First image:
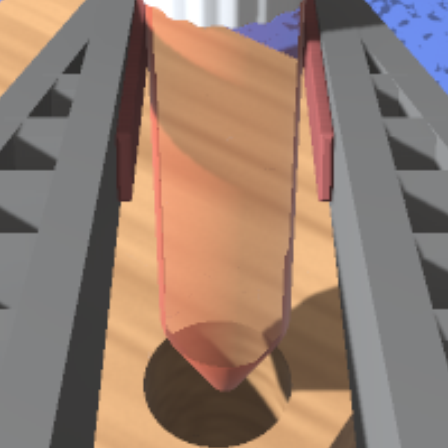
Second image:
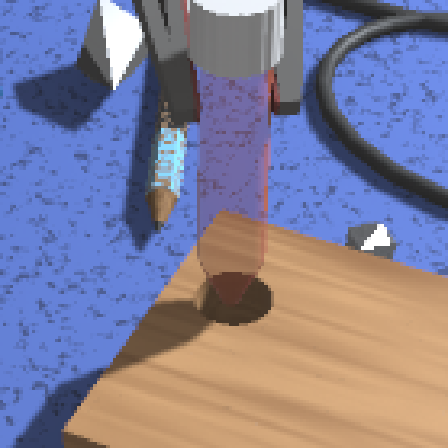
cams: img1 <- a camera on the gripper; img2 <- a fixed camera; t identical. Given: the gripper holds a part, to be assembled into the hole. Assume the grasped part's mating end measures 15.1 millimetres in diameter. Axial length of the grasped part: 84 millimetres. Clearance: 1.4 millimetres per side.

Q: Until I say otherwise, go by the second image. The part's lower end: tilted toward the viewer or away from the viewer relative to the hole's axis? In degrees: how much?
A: 0°
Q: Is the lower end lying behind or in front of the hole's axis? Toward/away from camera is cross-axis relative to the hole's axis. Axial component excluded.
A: in front
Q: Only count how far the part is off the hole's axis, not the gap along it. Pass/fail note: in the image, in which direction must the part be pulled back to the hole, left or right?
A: Right
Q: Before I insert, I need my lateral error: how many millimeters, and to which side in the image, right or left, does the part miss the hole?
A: 0.8 mm, left
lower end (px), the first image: (225, 377)
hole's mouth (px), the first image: (217, 382)
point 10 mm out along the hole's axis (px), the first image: (217, 334)
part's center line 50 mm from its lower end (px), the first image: (225, 97)
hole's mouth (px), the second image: (233, 298)
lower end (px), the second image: (230, 299)
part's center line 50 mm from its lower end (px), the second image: (233, 126)
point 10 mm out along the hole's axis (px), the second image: (234, 266)
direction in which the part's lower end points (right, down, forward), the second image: [-0.02, 0.76, 0.65]
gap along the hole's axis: 0.2 mm
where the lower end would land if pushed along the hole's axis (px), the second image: (230, 300)
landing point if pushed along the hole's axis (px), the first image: (225, 378)
